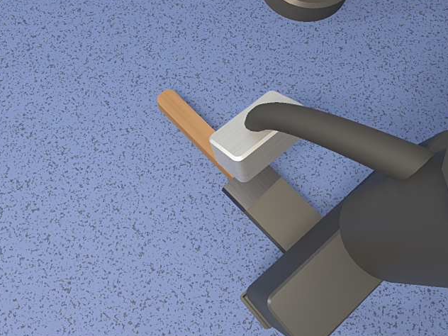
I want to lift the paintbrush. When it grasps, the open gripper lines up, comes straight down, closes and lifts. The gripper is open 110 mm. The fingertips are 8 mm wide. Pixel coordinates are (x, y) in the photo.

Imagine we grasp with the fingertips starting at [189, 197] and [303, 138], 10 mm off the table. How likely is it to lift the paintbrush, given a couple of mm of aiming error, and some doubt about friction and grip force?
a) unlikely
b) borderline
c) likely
b
